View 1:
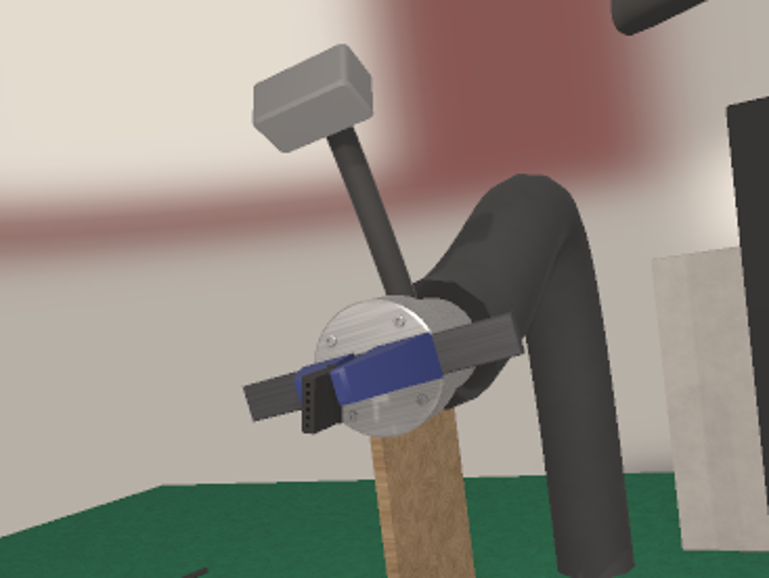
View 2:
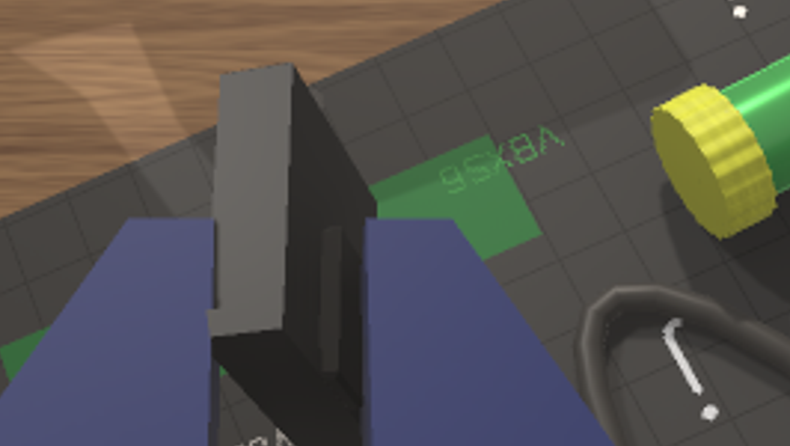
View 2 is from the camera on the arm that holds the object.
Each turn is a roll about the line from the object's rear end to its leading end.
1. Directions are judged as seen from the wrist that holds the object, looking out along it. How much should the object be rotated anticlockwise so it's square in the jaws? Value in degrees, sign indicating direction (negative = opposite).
-19
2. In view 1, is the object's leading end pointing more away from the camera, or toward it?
Toward
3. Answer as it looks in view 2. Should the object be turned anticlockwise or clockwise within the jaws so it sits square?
Clockwise
